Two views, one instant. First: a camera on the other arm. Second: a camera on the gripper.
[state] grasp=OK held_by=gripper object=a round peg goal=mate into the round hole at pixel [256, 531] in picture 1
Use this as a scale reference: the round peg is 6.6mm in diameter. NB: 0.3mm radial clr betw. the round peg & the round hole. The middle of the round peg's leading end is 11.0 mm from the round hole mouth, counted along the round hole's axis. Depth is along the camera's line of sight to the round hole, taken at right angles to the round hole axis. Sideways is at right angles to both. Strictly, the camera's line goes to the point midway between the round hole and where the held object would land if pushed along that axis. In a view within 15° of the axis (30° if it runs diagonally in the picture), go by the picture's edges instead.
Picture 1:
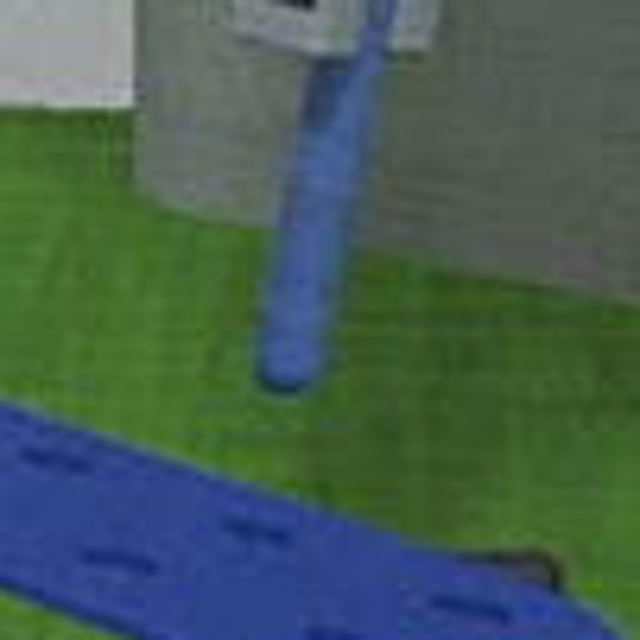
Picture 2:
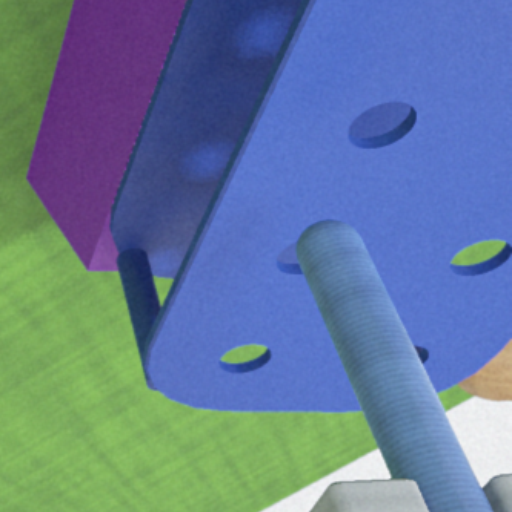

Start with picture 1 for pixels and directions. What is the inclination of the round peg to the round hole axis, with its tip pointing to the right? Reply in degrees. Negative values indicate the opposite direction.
1
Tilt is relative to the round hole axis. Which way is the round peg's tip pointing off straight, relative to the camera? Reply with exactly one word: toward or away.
away
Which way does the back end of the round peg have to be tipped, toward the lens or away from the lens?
Away from the lens
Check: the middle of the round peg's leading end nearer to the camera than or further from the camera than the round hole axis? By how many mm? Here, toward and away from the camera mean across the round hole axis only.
further, 9.8 mm
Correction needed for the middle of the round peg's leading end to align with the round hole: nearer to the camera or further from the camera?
nearer
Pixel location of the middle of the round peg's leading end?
[280, 394]
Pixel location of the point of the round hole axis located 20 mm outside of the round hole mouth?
[300, 319]
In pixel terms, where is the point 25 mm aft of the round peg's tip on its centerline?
[330, 133]
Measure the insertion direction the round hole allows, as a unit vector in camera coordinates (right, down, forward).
[-0.20, 0.96, 0.21]
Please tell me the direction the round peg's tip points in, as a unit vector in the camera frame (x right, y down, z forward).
[-0.18, 0.95, 0.25]
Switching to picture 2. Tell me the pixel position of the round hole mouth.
[382, 125]
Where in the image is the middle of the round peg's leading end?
[318, 227]
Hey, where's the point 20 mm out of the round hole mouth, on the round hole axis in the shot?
[447, 261]
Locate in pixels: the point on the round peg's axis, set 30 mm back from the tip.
[427, 465]
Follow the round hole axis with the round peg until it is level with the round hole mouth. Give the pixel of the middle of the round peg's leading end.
[290, 157]
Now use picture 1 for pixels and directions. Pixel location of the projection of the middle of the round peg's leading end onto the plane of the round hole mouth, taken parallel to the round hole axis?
[257, 506]
